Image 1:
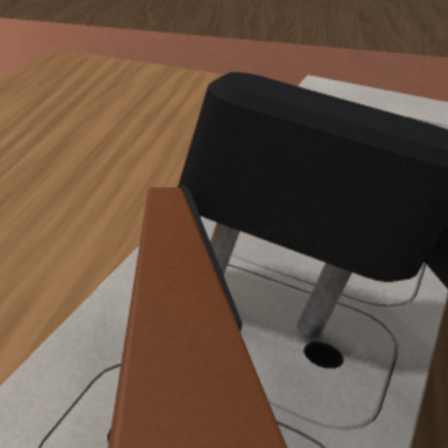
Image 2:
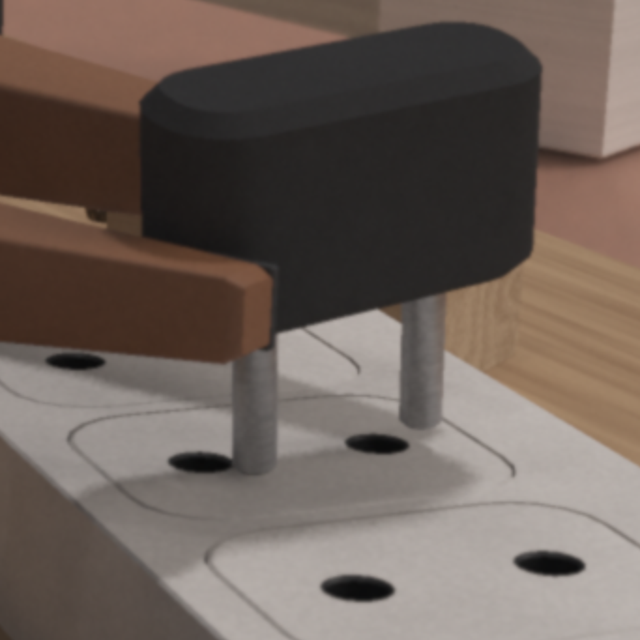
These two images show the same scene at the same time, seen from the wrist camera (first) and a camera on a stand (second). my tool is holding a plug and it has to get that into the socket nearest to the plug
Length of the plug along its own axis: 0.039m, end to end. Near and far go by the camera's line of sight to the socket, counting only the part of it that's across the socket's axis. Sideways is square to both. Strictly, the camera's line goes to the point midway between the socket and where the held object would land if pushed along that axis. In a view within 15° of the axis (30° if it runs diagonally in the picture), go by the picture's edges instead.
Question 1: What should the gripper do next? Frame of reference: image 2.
Tilt the plug's back end 2 degrees right and 9 degrees to the far side, pivoting on its tip. Roll it 6 degrees clockwise, as seen from its back end. Shift the plug 4.7 mm left and 1.1 mm to the far side. Then guide it straight in.
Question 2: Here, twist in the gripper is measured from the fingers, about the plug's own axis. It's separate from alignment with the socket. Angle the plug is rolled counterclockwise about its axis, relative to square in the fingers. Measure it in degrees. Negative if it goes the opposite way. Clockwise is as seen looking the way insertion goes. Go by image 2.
-28
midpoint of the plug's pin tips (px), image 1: (255, 309)
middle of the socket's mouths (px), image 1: (268, 333)
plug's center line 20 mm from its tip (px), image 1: (294, 216)
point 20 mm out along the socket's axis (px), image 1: (293, 240)
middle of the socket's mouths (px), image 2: (290, 453)
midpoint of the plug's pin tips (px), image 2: (338, 444)
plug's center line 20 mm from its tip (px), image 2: (342, 256)
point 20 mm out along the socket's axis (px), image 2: (300, 255)
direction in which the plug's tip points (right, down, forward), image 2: [-0.02, 0.90, 0.43]
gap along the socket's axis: 1.5 mm
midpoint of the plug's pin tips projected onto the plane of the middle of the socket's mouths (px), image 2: (338, 459)
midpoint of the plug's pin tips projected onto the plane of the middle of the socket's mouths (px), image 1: (253, 315)
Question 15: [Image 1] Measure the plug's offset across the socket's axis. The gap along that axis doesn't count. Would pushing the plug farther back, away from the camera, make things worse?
Yes
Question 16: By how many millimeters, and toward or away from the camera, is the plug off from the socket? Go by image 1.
3.6 mm away from the camera.
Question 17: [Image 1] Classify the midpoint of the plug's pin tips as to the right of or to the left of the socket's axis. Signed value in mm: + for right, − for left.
-3.2
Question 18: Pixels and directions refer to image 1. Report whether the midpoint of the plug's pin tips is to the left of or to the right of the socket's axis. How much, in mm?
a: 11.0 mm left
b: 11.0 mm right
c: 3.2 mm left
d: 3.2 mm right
c
